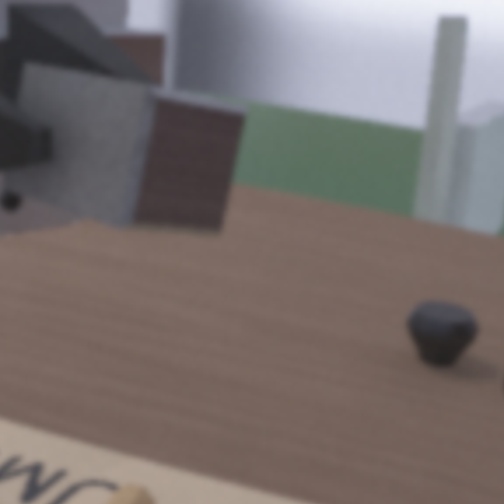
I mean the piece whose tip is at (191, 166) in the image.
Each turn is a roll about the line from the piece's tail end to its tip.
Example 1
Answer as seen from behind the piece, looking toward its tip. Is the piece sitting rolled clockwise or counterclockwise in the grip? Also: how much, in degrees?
11 deg counterclockwise
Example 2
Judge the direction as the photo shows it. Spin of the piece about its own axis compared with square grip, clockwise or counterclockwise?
clockwise
